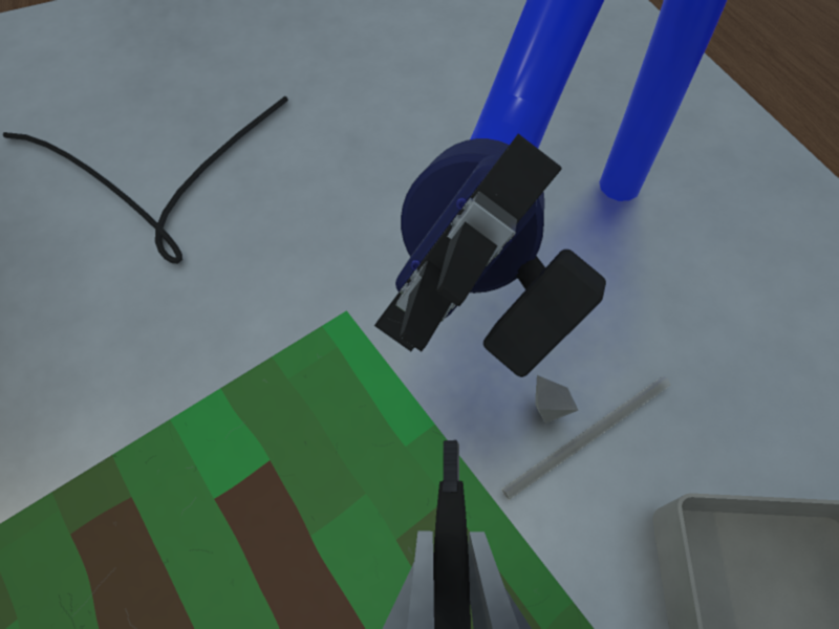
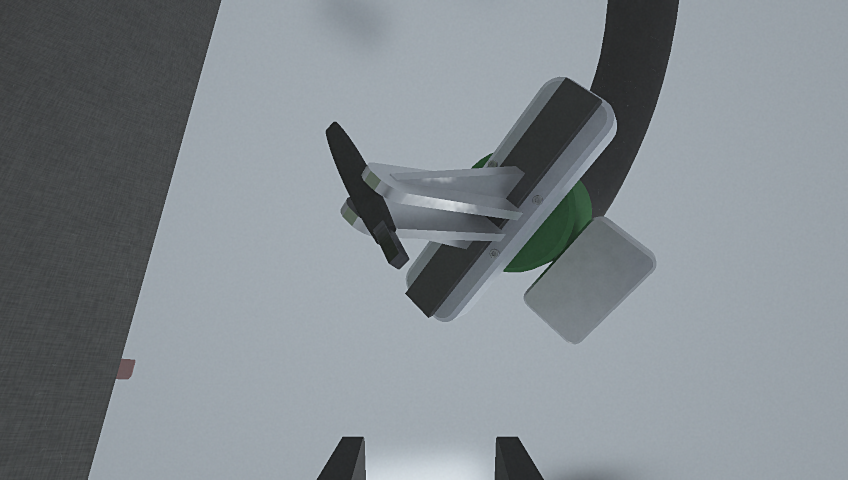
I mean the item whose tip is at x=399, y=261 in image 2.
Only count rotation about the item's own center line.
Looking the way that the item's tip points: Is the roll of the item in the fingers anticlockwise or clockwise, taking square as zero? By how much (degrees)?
Anticlockwise, 13 degrees
